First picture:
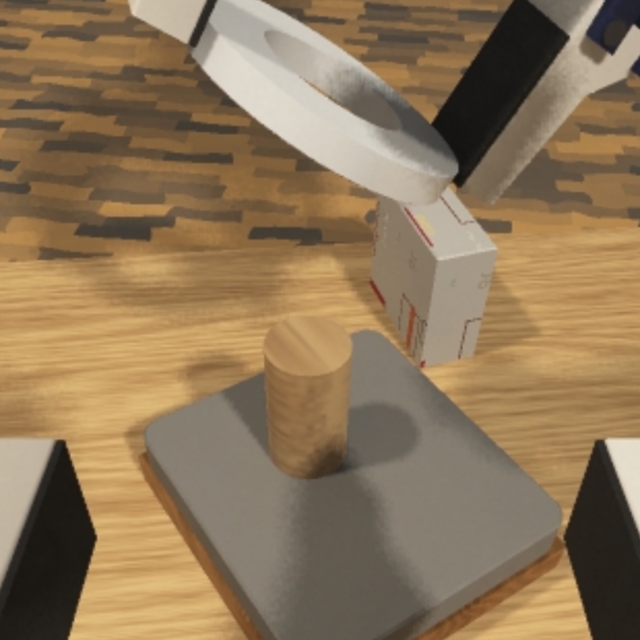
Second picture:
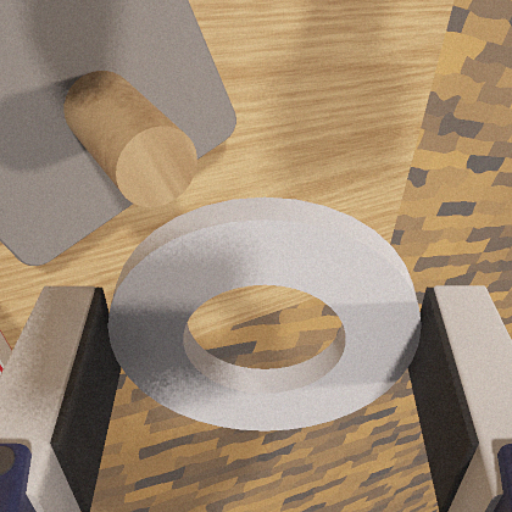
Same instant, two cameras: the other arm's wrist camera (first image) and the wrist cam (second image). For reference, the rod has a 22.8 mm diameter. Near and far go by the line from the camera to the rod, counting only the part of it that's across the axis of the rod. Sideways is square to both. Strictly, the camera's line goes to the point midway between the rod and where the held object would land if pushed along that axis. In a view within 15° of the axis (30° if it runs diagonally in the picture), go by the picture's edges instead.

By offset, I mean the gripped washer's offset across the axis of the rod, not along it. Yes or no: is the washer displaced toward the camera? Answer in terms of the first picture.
No

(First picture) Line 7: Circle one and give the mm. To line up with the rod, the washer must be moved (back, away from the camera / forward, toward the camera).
Forward, toward the camera, 5.9 mm

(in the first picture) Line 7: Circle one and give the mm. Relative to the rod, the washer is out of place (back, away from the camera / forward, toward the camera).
Back, away from the camera, 5.9 mm

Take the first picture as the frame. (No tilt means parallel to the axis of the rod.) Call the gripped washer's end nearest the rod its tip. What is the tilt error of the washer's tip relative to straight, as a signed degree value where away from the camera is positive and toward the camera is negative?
-10°

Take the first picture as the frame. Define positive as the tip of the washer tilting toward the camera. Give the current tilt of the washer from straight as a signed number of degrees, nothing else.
10

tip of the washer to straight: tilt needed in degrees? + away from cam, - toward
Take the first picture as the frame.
+10°

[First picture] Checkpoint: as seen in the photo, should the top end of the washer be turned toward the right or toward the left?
left

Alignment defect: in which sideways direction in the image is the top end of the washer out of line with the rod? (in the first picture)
Right

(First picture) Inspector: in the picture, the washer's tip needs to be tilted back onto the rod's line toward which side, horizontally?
Right

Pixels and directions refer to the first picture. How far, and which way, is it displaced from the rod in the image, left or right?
1.8 mm right

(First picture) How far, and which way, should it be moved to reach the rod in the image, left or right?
1.8 mm left

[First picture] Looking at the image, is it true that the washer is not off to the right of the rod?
No
